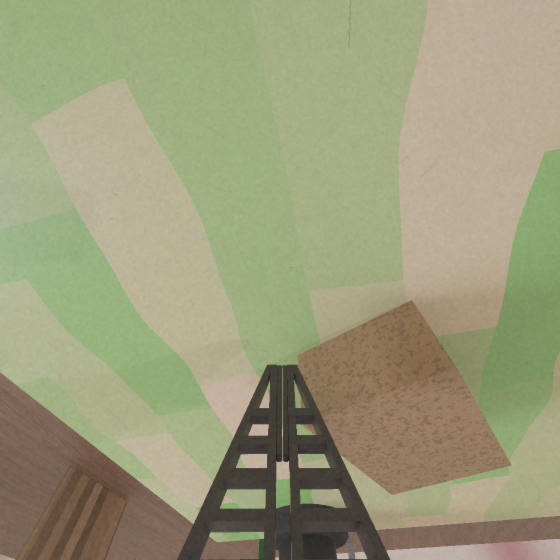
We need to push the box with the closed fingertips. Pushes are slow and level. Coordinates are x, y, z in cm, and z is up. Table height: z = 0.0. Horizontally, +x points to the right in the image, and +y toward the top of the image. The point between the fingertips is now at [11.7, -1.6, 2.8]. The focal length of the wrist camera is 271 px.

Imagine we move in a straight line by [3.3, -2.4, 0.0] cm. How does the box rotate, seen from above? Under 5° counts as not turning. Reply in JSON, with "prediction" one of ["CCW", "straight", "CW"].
{"prediction": "straight"}

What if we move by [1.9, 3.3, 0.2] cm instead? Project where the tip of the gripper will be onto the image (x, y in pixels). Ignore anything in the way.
[333, 313]

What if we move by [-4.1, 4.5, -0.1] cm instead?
[166, 280]

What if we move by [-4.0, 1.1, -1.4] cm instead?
[194, 327]

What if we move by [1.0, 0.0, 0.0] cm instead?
[305, 367]

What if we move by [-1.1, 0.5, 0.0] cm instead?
[255, 360]

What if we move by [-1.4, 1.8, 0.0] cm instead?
[247, 338]

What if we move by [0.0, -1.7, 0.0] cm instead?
[281, 391]
